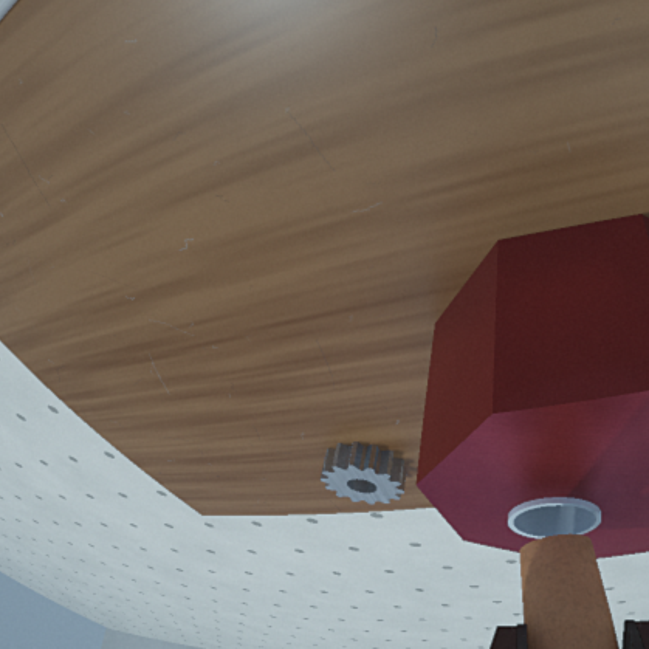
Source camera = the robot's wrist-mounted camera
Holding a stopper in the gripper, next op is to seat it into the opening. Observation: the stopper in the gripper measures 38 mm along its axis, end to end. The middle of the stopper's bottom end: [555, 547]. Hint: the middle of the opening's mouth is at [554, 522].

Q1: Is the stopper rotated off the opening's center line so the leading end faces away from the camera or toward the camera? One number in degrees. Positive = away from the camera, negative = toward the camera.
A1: -1
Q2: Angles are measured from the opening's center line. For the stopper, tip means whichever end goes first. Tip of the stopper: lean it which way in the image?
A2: Right
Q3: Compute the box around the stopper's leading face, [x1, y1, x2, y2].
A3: [519, 533, 591, 560]
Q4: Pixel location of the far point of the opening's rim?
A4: [555, 537]
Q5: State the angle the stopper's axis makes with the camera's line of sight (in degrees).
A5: 70°
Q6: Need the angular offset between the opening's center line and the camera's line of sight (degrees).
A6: 67°
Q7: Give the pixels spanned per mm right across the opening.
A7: 4.0
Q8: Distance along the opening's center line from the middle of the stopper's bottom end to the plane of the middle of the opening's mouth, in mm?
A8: 7 mm
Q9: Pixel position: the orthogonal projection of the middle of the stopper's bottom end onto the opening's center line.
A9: [555, 548]
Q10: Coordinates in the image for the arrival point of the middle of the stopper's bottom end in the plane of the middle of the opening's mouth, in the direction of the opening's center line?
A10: [554, 522]
